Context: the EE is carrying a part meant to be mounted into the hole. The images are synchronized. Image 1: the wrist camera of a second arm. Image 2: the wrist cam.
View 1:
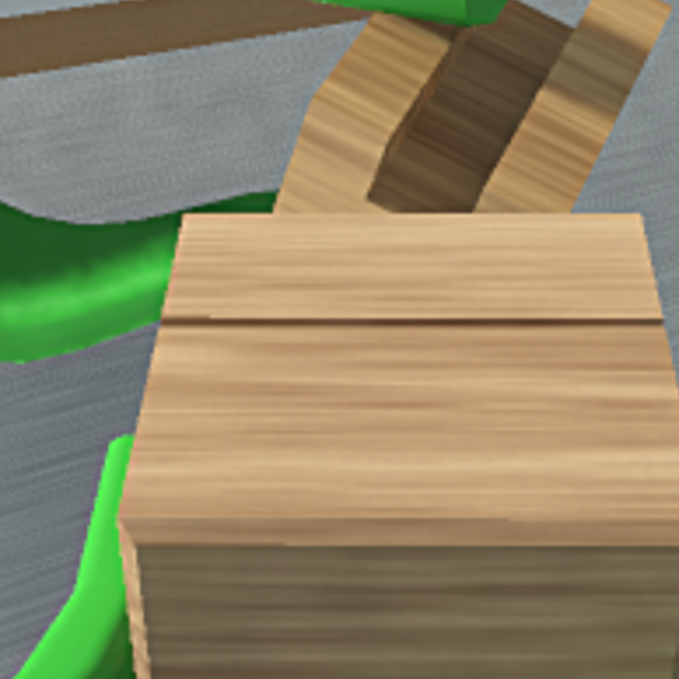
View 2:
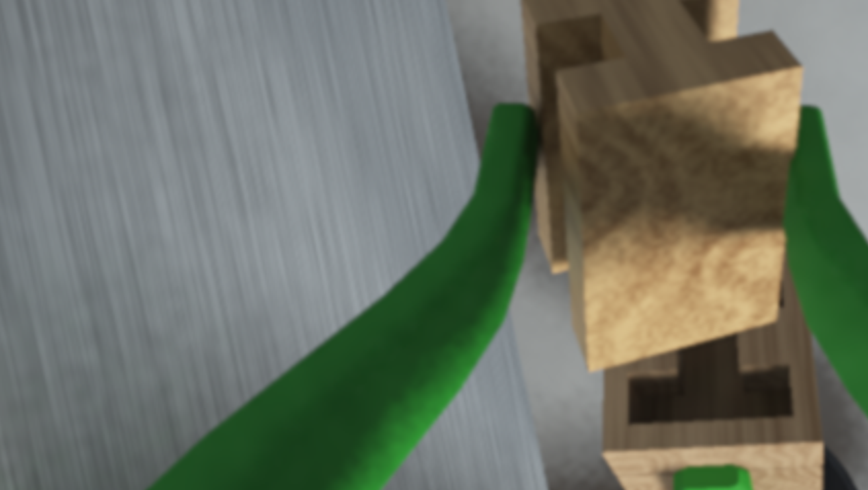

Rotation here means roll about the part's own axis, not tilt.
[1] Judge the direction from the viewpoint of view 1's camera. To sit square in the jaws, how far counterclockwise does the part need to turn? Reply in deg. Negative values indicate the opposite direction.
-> 20

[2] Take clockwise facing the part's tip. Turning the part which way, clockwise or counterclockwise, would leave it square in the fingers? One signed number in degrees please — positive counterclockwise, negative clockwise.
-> 20

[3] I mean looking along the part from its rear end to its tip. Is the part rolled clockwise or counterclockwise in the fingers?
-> counterclockwise

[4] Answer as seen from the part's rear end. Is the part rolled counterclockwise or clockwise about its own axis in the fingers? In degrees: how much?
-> counterclockwise, 20°

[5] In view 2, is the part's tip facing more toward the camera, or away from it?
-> away
